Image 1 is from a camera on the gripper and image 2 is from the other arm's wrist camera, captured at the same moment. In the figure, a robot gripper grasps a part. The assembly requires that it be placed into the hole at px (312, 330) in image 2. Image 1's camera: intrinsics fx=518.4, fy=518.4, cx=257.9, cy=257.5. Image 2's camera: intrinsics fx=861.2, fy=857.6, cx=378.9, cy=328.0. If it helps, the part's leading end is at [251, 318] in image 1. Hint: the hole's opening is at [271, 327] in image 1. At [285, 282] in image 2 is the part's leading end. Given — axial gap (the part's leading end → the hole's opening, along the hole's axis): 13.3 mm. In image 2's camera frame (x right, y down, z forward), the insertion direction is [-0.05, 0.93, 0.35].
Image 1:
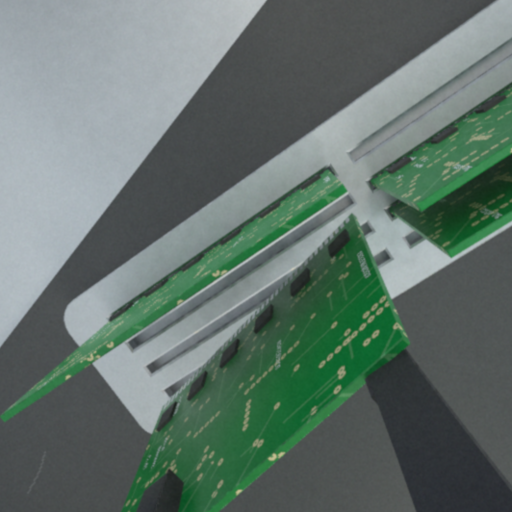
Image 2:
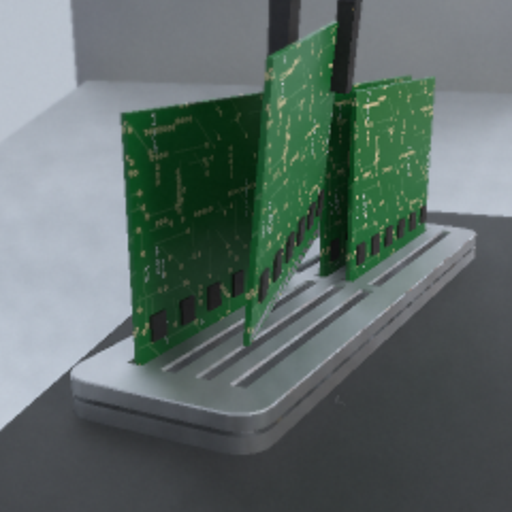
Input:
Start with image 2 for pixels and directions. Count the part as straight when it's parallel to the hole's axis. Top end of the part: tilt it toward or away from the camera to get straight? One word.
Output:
away
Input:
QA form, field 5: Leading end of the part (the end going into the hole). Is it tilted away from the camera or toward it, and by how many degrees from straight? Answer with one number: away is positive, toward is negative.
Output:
6°
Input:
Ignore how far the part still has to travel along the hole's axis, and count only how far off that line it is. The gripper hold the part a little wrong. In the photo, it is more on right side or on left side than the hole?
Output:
Left side
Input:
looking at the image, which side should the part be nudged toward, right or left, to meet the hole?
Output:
right
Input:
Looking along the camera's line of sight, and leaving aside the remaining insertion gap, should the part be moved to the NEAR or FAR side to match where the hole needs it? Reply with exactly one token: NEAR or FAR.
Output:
NEAR
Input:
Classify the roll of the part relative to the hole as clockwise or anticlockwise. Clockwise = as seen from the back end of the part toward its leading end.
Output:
Anticlockwise
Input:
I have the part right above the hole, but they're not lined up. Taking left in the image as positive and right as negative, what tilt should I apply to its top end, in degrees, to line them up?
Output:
5°
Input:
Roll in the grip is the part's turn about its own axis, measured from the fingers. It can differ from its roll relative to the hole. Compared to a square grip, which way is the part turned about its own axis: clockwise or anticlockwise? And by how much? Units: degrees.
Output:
Anticlockwise, 8°
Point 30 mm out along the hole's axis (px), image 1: [264, 366]
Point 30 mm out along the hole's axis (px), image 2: [314, 230]
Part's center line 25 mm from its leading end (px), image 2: [294, 200]
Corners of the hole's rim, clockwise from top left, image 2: [233, 383], [361, 289], [371, 291], [245, 385]
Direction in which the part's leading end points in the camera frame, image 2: [-0.14, 0.89, 0.44]
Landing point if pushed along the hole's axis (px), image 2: [285, 325]
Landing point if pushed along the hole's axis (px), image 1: [256, 305]
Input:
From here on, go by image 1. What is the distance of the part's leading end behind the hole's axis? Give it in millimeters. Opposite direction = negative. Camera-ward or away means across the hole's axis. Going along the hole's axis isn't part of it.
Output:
-6.0
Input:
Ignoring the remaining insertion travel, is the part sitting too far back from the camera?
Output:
No.
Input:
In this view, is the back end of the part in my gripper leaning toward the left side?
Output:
No
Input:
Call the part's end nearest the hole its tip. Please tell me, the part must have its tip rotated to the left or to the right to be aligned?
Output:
To the right.
